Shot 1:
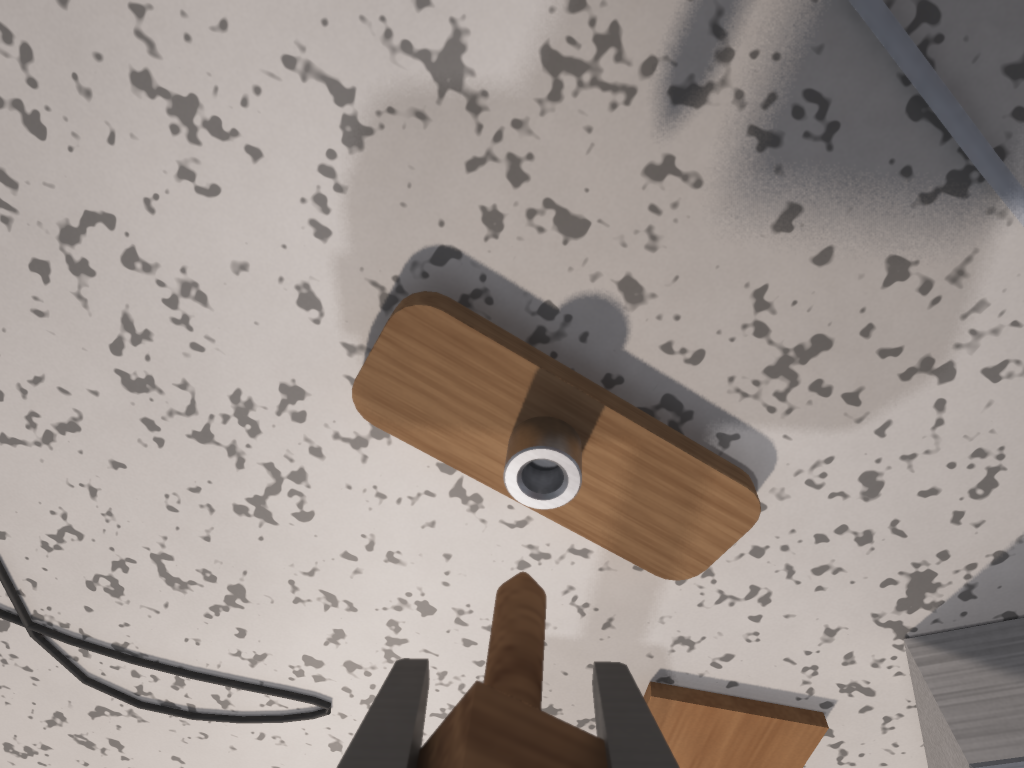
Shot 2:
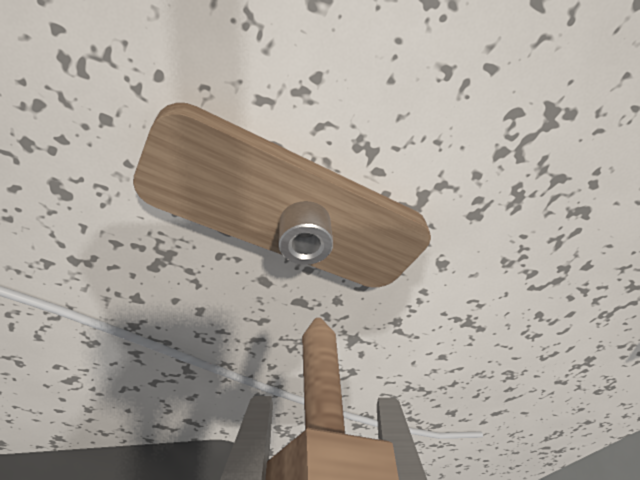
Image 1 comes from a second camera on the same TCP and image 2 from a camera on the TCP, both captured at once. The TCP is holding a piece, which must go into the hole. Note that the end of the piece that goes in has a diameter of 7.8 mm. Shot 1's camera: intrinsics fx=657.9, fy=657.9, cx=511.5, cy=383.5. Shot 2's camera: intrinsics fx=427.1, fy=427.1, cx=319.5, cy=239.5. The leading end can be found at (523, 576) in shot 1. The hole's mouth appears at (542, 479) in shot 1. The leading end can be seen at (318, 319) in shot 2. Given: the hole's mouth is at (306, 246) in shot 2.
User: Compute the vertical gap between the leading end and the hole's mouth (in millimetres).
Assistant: 26
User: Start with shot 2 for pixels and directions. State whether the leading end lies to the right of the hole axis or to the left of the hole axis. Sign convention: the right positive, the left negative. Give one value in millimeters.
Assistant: 2
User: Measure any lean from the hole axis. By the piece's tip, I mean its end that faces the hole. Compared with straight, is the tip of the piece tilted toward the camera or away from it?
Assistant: The tip is tilted 3° toward the camera.
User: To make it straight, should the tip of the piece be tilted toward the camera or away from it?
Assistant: The tip should be tilted 3° away from the camera.
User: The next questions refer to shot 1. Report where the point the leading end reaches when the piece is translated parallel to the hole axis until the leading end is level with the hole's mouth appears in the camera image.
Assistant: (532, 477)
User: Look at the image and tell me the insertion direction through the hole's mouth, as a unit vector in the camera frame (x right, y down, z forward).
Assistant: [0.09, -0.49, 0.87]
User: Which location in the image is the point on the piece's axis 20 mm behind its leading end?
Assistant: (513, 681)
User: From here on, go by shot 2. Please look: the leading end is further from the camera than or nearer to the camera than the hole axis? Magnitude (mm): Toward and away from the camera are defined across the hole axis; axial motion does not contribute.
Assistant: 0 mm
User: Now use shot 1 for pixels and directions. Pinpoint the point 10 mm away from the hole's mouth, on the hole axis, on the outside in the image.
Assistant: (539, 513)
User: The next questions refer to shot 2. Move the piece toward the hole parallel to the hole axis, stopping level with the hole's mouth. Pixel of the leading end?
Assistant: (313, 246)
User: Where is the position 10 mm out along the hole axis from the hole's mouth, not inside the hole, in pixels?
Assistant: (307, 271)
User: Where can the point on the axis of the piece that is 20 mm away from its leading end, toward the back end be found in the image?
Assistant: (323, 401)
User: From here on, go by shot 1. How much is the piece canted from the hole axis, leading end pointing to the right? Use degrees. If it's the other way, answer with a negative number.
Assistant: 0
